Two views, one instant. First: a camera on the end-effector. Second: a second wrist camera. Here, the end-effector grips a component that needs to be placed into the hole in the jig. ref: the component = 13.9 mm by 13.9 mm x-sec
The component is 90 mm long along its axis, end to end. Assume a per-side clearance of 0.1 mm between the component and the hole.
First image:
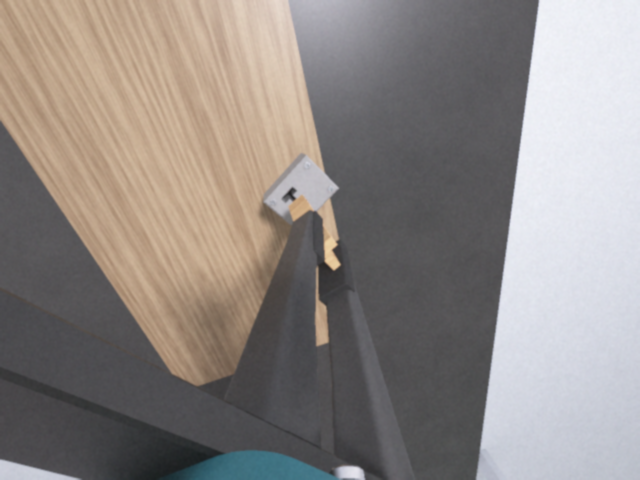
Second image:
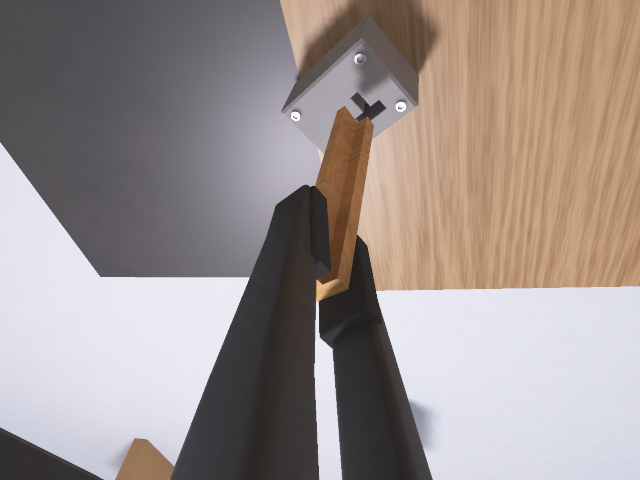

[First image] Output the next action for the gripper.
Twist the component 6 degrees counterclockwise, as seen from its back end. Shift the component 4 mm left and 2 mm toward the top of the picture. Then guide it straight in.
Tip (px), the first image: (301, 206)
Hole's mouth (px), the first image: (293, 198)
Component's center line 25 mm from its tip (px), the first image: (305, 216)
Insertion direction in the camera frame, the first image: [-0.20, -0.37, 0.91]
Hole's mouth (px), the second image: (364, 106)
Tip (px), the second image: (350, 121)
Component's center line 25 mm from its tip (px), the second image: (343, 153)
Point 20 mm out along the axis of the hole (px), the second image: (359, 128)
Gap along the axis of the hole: 19 mm
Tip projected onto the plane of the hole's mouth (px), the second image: (355, 101)
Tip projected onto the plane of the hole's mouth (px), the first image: (298, 201)
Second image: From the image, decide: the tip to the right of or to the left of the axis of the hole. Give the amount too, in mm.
4 mm left
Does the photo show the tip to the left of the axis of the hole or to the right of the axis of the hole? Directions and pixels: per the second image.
Left
